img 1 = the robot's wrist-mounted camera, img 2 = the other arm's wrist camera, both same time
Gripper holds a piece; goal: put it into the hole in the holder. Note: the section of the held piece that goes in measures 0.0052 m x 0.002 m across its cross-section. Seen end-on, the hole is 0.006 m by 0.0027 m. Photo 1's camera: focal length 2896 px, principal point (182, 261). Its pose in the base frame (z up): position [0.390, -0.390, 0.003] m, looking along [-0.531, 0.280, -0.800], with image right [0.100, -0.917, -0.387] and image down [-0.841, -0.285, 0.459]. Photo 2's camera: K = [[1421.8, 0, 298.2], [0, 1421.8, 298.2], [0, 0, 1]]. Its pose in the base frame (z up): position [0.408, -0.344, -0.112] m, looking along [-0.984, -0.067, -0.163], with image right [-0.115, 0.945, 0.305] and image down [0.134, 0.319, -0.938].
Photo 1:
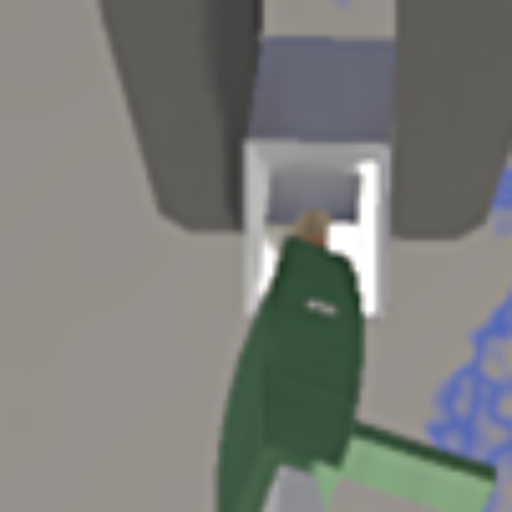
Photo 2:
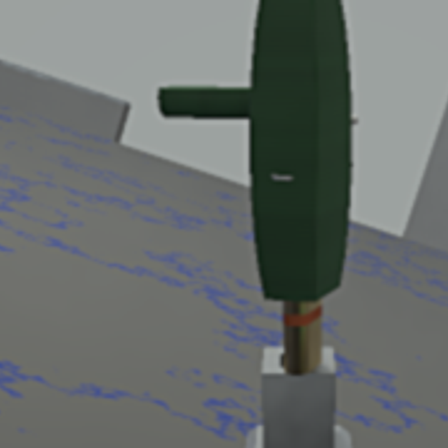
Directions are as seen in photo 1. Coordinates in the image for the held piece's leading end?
(305, 246)
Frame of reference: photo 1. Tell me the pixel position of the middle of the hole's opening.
(311, 292)
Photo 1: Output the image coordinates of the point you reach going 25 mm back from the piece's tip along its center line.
(283, 477)
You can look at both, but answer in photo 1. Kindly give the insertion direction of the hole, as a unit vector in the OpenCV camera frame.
[0.09, -0.47, 0.88]
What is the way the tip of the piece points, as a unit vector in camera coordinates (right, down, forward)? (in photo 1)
[0.08, -0.46, 0.88]
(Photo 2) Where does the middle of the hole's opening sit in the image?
(298, 360)
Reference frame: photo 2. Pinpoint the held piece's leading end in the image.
(303, 367)
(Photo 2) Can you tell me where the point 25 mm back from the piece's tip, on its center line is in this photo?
(301, 35)
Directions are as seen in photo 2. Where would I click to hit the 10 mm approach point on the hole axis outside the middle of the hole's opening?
(298, 234)
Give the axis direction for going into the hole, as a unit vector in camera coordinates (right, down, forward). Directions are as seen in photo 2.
[0.00, 0.98, 0.19]
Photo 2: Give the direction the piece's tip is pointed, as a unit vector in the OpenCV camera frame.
[0.01, 0.98, 0.20]
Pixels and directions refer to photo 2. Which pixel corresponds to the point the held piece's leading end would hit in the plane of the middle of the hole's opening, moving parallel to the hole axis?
(303, 369)
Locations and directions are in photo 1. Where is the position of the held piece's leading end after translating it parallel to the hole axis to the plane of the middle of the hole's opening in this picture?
(305, 245)
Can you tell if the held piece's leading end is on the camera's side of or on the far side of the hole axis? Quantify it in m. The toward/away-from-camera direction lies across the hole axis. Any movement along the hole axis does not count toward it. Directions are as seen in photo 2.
Camera's side, 0.0031 m
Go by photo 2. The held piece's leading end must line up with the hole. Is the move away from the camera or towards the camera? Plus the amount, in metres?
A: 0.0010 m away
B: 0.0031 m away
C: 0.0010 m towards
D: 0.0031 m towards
B
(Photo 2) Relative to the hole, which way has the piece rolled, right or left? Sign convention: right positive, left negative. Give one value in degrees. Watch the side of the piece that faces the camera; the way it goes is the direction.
-19
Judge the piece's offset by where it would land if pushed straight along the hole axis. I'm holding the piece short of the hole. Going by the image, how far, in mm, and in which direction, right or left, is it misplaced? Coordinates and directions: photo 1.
0.6 mm, left
